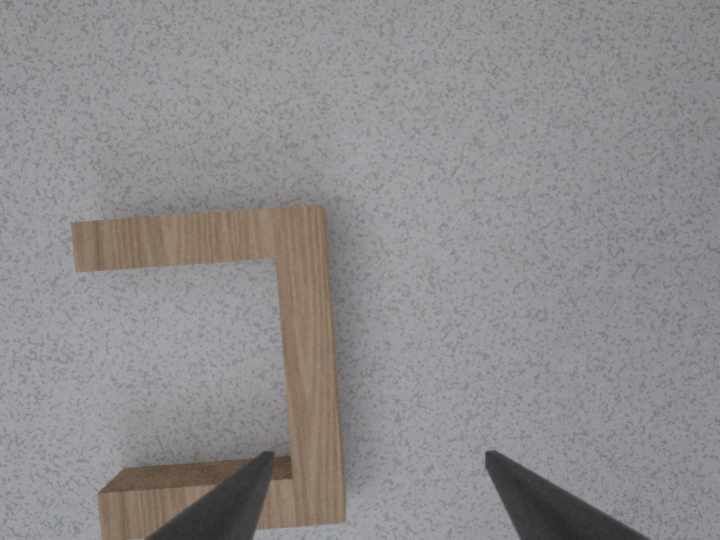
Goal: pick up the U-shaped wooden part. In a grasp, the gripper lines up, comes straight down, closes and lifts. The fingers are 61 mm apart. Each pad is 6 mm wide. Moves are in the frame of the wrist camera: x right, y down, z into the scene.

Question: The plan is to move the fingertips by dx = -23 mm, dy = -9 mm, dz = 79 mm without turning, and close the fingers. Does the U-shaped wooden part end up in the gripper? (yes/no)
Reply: yes
